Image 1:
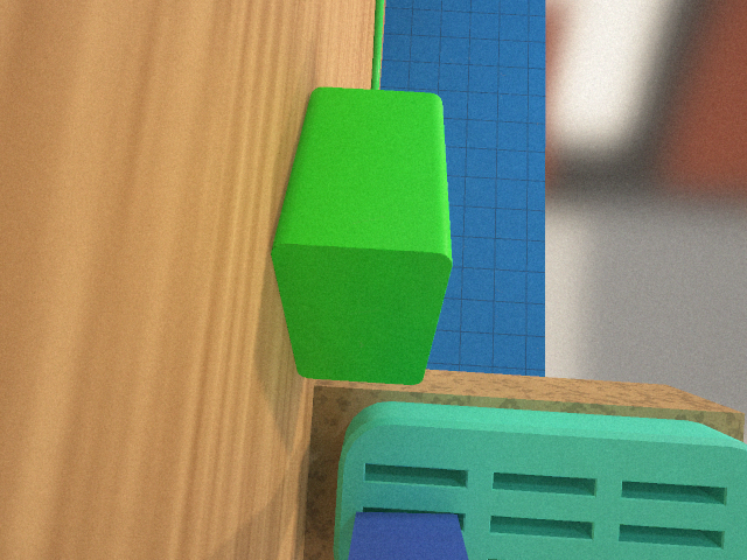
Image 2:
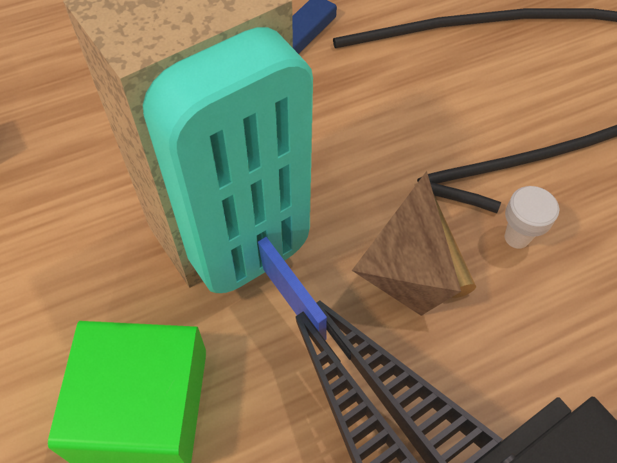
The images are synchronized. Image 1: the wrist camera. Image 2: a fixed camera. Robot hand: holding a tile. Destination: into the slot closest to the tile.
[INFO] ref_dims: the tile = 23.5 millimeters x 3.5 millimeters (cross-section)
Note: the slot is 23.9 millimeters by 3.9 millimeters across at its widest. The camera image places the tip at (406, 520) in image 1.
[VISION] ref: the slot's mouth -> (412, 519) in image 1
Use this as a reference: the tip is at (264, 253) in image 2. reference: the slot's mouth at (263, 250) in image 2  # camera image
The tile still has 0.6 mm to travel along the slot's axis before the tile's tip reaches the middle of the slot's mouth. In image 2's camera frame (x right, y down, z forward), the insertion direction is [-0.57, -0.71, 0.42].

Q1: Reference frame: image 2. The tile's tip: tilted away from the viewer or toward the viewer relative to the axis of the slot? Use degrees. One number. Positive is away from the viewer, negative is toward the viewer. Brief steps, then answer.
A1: If it were straight, the tile would be seen about 64° from end-on
It's seen about 66° from end-on
Its rear end leans 66 - 64 = 2° away from the viewer, so its tip points toward the viewer
Answer: -2

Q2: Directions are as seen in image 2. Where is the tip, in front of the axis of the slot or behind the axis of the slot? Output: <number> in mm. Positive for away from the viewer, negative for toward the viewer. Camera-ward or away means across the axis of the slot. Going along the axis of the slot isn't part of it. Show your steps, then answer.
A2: Image 2: tip at (264, 253), slot at (263, 250)
Image 1: tip at (406, 520), slot at (412, 519)
Let g be the gap along the axis, d the offset away from image 2's camera, and s the offset to the right in image 2
s ≈ -0.5 mm
In image 2 it looks 1.2 mm out along the axis: 0.9 g + 0.44 d = 1.2
In image 1 it looks -1.6 mm across the axis (right is positive): -1.0 d + 0.06 s = -1.6
Solving: g = 0.6 mm, d = 1.6 mm
Answer: 1.6

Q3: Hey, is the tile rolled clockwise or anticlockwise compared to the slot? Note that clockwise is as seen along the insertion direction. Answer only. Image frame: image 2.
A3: anticlockwise
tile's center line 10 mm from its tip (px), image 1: (407, 544)
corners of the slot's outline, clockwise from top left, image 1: (362, 507), (464, 514), (463, 531), (361, 524)
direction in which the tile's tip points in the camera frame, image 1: [0.05, 0.00, 1.00]
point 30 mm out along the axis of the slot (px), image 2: (310, 313)
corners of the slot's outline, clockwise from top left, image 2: (257, 235), (266, 230), (269, 263), (260, 268)
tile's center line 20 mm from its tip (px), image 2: (295, 295)
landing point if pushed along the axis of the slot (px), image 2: (263, 252)
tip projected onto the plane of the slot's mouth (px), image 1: (406, 518)
